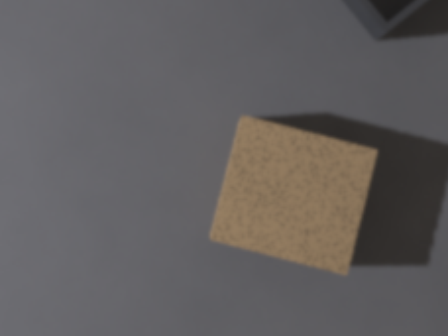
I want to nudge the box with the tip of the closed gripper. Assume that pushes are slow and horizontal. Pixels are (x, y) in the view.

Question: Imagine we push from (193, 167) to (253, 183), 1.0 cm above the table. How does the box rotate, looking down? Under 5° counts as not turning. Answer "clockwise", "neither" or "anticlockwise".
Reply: neither
